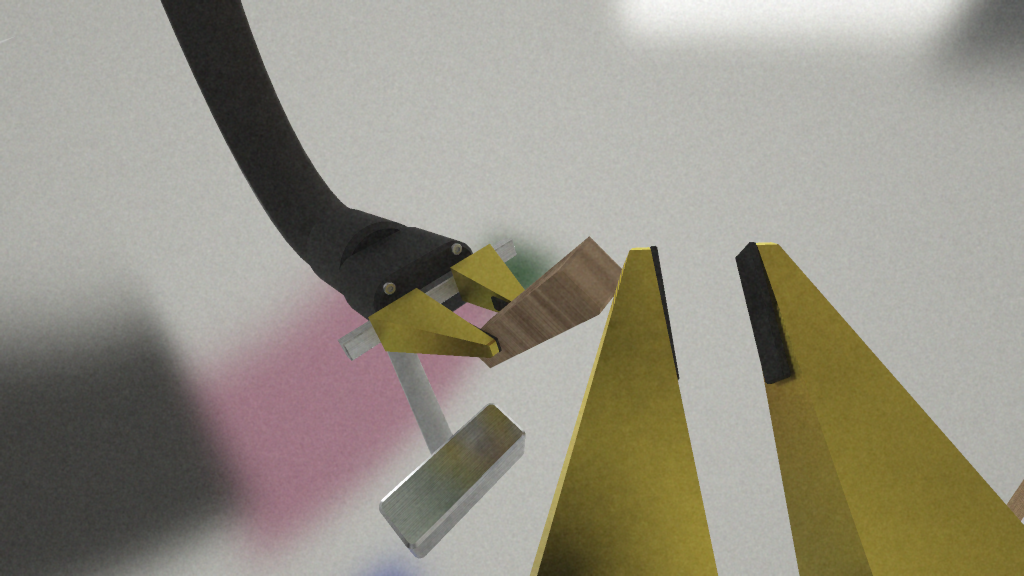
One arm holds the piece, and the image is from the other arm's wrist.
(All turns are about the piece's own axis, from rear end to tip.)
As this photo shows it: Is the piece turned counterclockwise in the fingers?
Yes
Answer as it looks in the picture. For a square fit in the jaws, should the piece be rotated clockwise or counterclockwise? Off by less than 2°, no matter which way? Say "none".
Clockwise
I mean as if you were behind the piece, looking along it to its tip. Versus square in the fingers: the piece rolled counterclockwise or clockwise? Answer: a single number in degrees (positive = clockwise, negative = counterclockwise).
11
